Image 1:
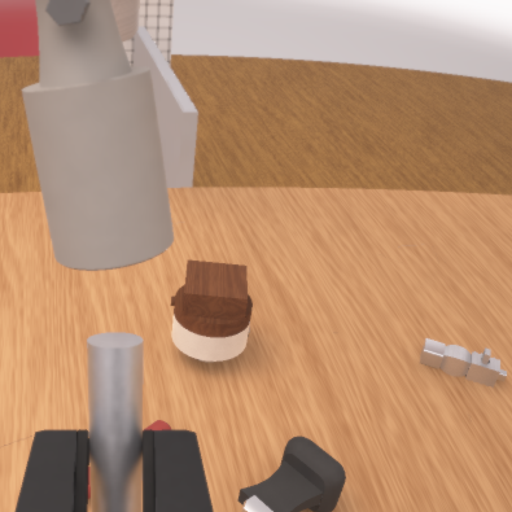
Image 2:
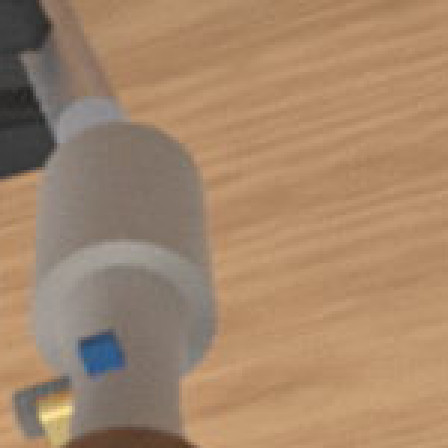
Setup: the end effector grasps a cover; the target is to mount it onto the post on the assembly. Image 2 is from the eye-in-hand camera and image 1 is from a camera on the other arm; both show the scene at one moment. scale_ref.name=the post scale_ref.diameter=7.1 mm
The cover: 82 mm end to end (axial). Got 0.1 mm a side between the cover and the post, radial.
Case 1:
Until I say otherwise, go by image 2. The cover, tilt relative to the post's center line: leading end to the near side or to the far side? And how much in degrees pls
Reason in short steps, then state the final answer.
Leading end at (121, 193)
30 mm back along its center line: (125, 387)
If it were straight, that would be at (215, 402)
The difference has a component of 43.0 px to the near side
At about 9.84 px/mm, that's 43.0 / 9.84 = 4.4 mm
Its back end leans asin(4.4 / 30) = 8° that way, so its leading end points to the far side
Answer: far side, 8°
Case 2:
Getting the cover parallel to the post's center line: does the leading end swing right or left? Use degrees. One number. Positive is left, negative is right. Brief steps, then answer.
Leading end at (121, 193)
30 mm back along its center line: (125, 387)
If it were straight, that would be at (215, 402)
The difference has a component of 75.5 px left
At about 13.33 px/mm, that's 75.5 / 13.33 = 5.7 mm
Its back end leans asin(5.7 / 30) = 11° that way, so its leading end points right
Answer: 11
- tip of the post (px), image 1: (115, 339)
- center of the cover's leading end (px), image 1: (114, 247)
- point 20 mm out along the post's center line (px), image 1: (114, 180)
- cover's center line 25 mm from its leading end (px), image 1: (80, 44)
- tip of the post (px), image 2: (91, 129)
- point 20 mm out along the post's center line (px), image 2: (144, 244)
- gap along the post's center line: 11.8 mm
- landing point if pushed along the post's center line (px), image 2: (91, 129)
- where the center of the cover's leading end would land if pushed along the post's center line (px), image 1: (115, 339)
